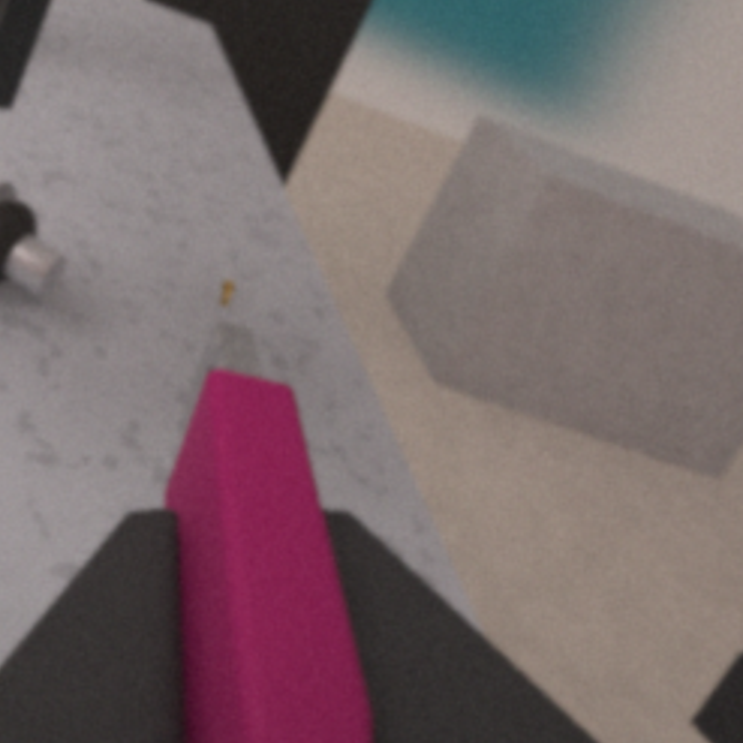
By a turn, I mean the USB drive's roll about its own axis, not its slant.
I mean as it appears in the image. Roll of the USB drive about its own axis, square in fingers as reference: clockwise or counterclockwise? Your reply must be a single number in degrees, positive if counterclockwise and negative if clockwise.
-16
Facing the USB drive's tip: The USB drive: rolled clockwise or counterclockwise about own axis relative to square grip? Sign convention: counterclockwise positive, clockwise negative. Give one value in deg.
16
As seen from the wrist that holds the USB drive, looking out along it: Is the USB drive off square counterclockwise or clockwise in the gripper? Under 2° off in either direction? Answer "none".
Clockwise
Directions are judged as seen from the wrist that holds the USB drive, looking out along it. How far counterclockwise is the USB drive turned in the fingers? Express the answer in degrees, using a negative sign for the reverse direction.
-16
